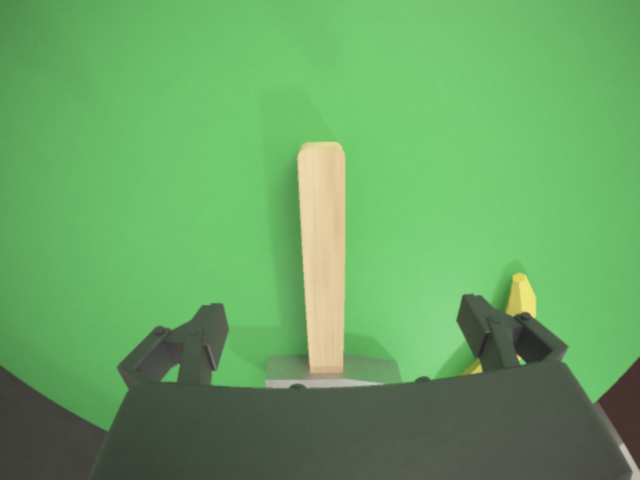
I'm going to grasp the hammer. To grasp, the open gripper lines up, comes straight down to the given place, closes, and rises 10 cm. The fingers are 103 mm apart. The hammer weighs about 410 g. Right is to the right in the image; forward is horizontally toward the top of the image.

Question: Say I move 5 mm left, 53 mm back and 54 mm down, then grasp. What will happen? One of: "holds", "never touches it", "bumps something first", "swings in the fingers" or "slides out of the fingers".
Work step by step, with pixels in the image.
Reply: Open fingertips: (249, 326) and (405, 321)
Their height above the table: 9 mm
Way in: clear.
The fingers overlap it by 9 mm from their tips.
Width at the pads: 21 mm
Once gripped, the pads press on it head-on.
Weight: about 410 g
Center of mass: (322, 370), 40 mm horizontally from the middle of where it's gripped
The pads can hold that.
Answer: holds

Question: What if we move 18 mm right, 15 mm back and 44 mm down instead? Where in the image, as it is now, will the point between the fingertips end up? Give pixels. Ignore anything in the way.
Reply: (370, 284)

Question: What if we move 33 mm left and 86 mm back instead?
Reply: (282, 424)

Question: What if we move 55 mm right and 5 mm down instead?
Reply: (462, 303)

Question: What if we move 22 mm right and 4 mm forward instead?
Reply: (396, 305)
